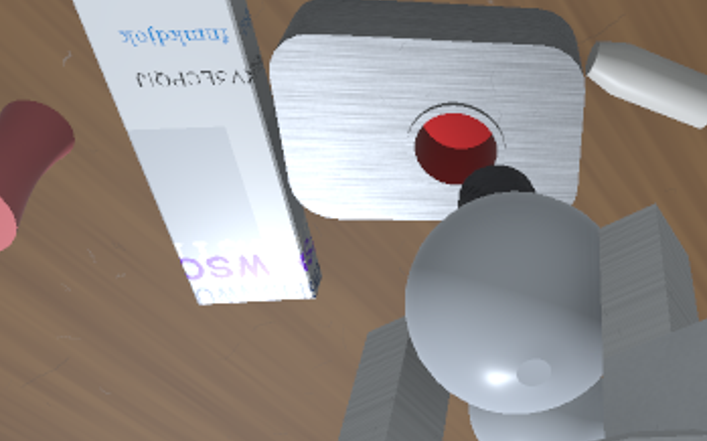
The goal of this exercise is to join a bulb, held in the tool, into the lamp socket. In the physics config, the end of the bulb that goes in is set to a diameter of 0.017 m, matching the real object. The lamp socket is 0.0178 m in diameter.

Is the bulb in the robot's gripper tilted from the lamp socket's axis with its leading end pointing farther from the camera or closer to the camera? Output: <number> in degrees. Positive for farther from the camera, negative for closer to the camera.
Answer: 4.9
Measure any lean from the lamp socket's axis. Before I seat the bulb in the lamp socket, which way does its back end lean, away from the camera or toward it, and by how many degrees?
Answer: Toward the camera, by 4.9 degrees.
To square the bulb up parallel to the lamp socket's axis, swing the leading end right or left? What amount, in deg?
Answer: Right, 5.4 deg
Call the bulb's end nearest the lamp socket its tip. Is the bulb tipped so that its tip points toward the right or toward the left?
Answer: Its tip points toward the left.
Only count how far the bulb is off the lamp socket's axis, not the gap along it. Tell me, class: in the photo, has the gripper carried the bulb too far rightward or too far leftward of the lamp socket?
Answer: It has carried it too far rightward.
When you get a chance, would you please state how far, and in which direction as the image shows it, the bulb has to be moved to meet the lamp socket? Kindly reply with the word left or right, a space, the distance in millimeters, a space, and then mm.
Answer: left 9.0 mm
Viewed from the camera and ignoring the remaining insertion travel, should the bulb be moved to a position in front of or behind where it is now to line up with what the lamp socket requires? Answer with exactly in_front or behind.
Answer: in_front
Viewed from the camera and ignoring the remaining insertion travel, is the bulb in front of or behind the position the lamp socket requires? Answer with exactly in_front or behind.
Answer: behind
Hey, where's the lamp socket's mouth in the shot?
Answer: [456, 150]
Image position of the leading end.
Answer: [496, 198]
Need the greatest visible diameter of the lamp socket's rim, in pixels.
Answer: 83 px
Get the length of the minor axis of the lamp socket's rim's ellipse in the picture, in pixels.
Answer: 71 px
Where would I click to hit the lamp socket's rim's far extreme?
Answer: [455, 185]
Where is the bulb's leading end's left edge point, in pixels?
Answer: [460, 197]
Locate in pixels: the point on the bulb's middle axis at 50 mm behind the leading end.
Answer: [527, 339]
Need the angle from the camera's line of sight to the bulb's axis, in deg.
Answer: 28.0 deg
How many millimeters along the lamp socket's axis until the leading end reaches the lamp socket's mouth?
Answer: 9.9 mm
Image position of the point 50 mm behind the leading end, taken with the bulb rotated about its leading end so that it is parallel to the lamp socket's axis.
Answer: [496, 359]
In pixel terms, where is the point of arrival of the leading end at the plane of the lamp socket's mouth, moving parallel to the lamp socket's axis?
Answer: [496, 174]
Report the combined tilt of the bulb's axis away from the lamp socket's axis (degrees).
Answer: 7.3 deg
